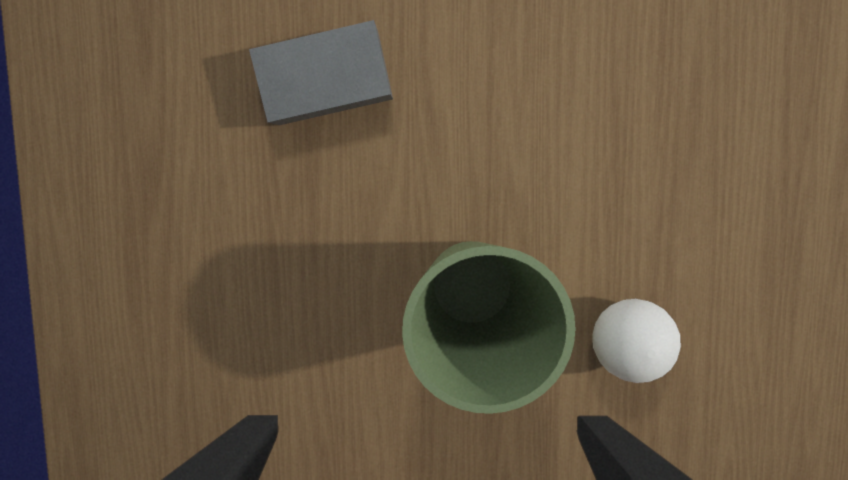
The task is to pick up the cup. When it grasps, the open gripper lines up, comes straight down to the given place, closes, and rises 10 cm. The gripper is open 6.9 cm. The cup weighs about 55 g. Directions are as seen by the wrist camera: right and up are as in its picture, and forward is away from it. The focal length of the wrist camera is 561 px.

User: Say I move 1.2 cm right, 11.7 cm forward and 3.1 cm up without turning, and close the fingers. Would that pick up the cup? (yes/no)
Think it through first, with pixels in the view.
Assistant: Open fingertips: (375, 265) and (532, 265)
Their height above the table: 6.4 cm
Way in: a finger hits the cup at (555, 274).
Answer: no

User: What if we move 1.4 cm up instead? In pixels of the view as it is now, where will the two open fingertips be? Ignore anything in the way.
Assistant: (278, 362) and (576, 362)

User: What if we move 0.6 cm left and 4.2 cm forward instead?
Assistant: (295, 378) and (520, 378)

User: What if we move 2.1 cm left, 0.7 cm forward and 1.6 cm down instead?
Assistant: (201, 477) and (483, 478)
